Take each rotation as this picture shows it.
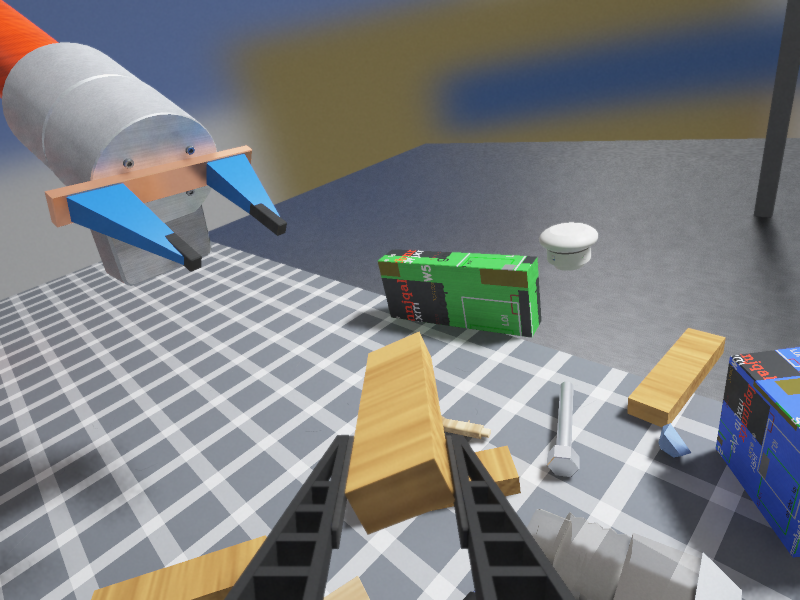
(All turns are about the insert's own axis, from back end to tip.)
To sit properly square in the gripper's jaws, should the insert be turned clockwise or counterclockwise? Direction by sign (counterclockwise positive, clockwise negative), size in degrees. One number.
-24
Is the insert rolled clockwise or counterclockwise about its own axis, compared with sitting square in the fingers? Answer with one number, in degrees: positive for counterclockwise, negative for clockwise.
24
